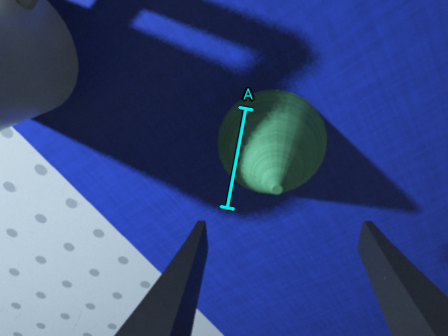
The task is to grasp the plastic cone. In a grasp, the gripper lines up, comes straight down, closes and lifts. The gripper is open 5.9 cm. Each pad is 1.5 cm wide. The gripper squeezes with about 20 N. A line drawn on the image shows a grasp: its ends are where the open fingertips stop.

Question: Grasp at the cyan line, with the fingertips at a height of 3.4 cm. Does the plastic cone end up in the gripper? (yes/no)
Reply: no
